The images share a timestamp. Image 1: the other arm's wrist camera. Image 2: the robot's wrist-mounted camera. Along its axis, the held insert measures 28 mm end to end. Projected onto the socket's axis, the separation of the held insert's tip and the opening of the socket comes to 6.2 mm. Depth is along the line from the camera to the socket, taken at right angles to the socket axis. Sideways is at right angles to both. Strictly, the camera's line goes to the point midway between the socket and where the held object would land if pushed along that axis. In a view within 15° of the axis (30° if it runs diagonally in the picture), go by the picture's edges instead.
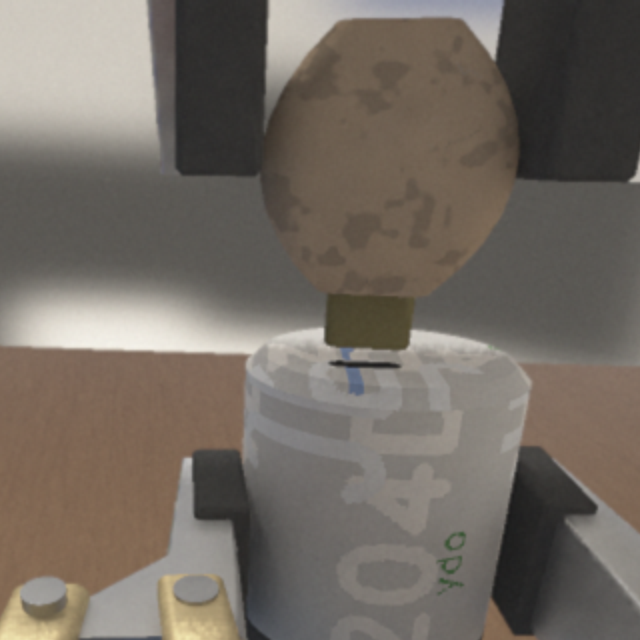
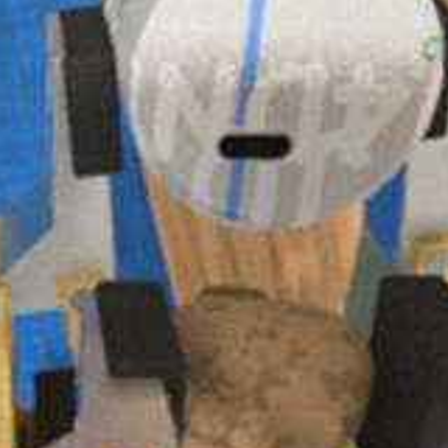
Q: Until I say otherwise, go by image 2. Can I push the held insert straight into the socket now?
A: No. Roll the held insert 3.8° anticlockwise, as seen from its back end. Move the held insert 10.3 mm to the right and 13.3 mm nearer to the camera. Then slide it straight in.

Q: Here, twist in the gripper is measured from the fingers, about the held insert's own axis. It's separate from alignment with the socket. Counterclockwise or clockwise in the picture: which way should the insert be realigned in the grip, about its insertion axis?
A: counterclockwise

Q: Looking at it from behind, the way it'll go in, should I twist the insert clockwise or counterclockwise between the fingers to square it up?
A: counterclockwise
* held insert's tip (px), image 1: [365, 345]
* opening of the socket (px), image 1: [364, 364]
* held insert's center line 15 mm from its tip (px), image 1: [382, 185]
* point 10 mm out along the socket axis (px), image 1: [373, 282]
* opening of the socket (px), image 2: [254, 146]
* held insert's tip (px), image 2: [232, 296]
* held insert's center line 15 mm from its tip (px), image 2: [259, 363]
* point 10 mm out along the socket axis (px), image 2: [274, 176]
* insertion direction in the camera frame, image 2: [-0.03, -0.47, 0.88]
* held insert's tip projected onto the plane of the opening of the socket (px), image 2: [222, 273]
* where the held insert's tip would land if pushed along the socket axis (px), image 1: [359, 405]

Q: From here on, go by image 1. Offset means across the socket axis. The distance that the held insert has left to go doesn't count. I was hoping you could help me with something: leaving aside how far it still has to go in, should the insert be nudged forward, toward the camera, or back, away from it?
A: back

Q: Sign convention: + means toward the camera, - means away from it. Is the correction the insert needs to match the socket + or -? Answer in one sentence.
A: The correction is -.
